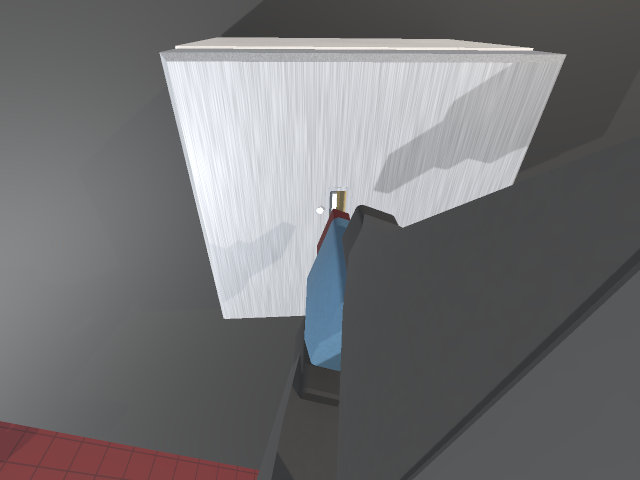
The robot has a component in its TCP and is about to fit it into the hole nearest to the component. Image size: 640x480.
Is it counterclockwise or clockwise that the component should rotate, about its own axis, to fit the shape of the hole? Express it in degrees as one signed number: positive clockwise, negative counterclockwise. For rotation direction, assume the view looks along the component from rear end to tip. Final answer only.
-20
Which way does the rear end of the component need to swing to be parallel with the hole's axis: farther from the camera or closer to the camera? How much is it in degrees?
Farther, 6 deg
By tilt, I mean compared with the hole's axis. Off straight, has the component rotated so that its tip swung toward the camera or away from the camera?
Away from the camera
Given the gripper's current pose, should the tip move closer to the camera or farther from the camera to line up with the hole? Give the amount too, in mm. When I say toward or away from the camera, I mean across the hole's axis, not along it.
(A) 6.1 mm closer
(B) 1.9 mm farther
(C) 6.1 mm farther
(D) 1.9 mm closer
B
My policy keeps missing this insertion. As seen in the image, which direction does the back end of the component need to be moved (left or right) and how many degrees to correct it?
Right, 2 degrees
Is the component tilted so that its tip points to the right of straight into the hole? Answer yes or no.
yes
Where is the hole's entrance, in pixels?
[337, 209]
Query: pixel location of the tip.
[332, 230]
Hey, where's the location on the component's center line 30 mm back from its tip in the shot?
[340, 309]
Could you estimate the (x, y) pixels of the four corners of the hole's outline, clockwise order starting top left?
[329, 191], [346, 190], [343, 226], [328, 227]
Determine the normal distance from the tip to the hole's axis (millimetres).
3.1 mm
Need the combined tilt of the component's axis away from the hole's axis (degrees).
7 deg
